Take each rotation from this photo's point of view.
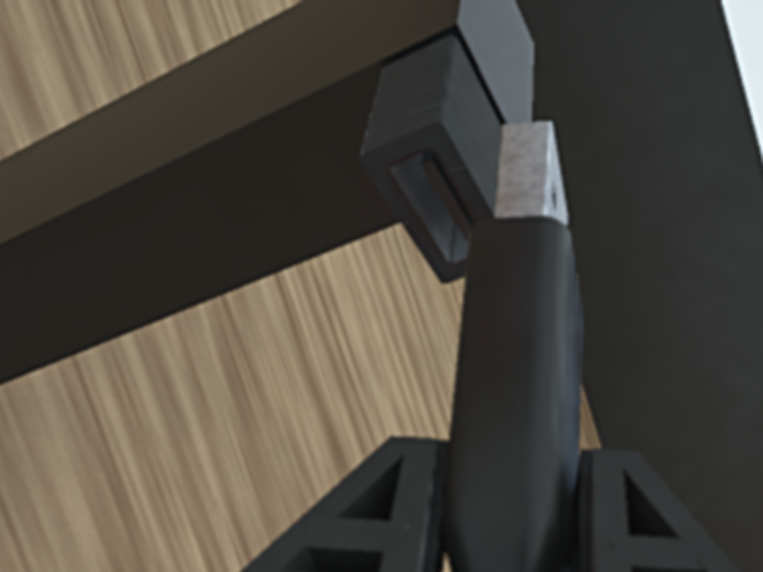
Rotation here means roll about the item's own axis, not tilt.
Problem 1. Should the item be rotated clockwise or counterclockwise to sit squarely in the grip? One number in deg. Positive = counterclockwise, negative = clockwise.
-11.7
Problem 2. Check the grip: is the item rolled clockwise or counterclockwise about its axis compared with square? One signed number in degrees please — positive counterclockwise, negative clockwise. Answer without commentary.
+11.7
